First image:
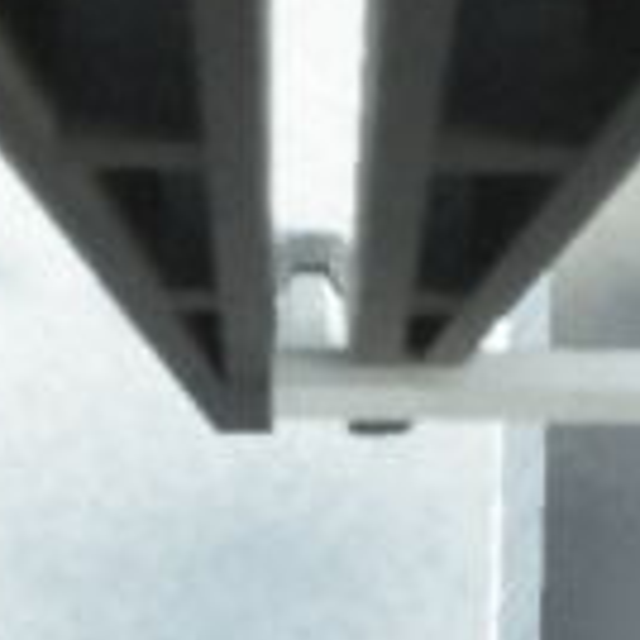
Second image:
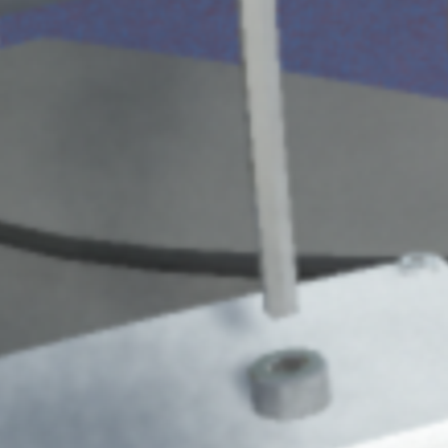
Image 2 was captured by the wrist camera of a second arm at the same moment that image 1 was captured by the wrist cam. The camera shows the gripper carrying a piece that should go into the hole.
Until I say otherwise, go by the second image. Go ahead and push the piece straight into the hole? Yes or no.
Yes. It's lined up and straight, so slide it straight in.
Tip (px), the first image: [309, 300]
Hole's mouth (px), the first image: [309, 294]
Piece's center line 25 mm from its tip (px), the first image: [310, 327]
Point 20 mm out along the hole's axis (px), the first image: [310, 314]
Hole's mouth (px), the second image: [287, 363]
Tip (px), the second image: [281, 313]
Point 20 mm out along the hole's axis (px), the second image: [271, 203]
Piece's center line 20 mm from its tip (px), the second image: [266, 148]
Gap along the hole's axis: 6.5 mm
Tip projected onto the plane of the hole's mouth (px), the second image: [287, 363]
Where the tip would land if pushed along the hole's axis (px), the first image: [308, 294]
